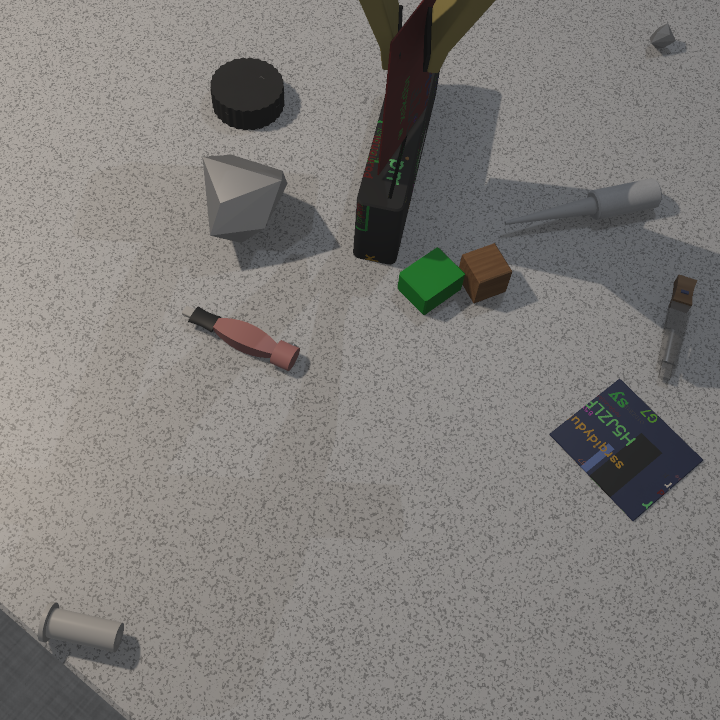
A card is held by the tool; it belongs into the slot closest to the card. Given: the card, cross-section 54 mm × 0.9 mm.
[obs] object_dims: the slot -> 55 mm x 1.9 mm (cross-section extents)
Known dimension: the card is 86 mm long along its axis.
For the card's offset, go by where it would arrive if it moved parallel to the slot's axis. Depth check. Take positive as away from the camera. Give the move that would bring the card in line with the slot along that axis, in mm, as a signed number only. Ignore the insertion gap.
-9.1

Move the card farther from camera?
No

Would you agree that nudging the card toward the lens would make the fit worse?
No

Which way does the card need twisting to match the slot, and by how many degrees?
Counterclockwise, 17°

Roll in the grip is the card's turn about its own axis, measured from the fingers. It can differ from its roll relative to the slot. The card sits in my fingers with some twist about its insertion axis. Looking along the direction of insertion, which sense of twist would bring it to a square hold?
Counterclockwise

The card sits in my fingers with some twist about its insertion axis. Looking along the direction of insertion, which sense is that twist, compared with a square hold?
Clockwise
